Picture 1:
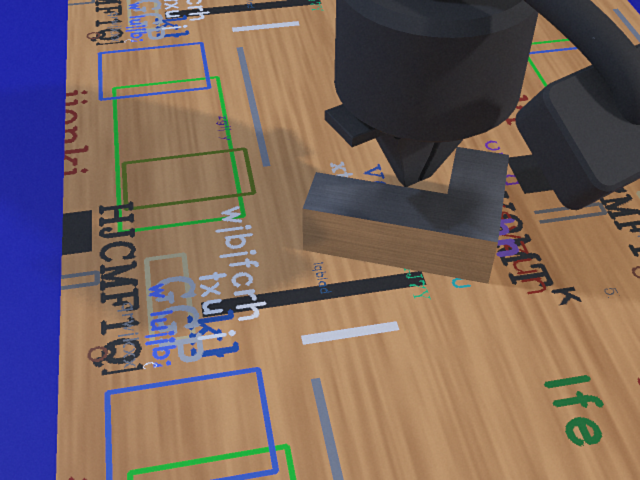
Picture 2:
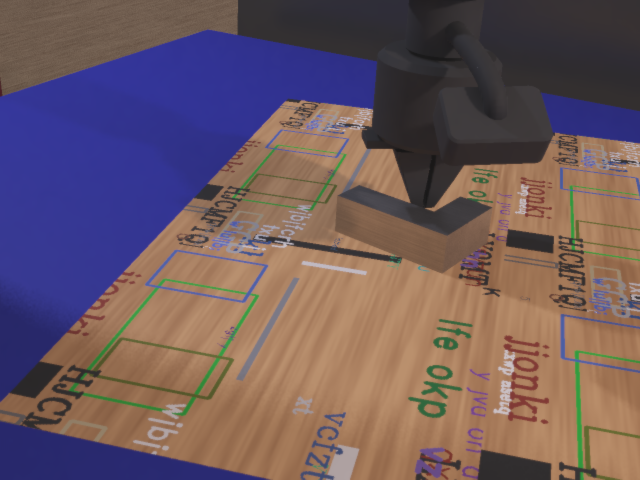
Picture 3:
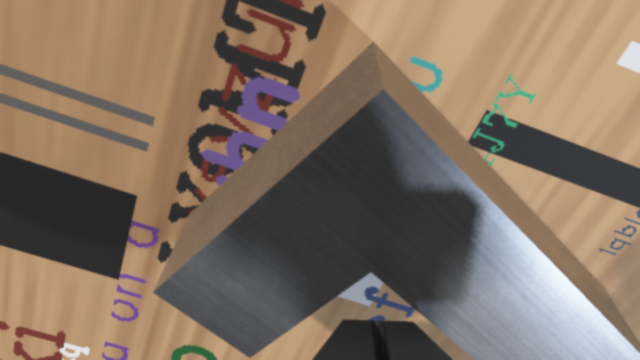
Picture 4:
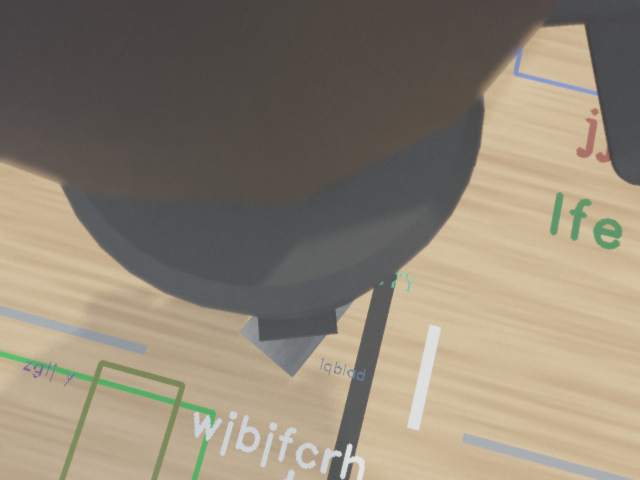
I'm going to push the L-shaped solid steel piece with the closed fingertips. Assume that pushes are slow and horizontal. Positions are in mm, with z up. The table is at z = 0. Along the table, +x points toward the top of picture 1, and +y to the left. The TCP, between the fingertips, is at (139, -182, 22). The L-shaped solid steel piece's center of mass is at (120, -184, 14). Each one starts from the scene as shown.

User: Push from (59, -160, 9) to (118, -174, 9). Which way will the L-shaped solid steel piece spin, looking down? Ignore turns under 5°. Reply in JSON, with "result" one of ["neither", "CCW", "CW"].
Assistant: {"result": "CW"}

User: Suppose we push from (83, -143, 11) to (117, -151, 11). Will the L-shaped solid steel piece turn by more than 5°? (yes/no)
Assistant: yes

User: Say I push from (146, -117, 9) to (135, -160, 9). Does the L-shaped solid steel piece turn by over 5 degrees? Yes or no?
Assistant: No

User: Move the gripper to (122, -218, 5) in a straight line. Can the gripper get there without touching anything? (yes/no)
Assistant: no

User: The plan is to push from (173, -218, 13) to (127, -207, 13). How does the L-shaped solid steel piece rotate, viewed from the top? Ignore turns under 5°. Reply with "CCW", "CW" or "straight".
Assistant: CW

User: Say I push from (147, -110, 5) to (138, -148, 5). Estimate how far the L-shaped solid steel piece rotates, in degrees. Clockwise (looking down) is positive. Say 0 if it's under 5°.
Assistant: 0

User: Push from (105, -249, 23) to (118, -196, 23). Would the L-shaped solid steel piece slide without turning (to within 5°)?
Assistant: Yes.

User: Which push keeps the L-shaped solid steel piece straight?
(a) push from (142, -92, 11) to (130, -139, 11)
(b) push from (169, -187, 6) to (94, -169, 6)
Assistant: (a)

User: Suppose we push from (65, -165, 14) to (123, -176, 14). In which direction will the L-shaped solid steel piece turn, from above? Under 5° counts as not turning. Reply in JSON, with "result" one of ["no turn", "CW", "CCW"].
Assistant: {"result": "CW"}

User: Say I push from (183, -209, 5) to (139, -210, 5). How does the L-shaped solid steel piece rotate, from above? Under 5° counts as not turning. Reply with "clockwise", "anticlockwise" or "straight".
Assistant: clockwise
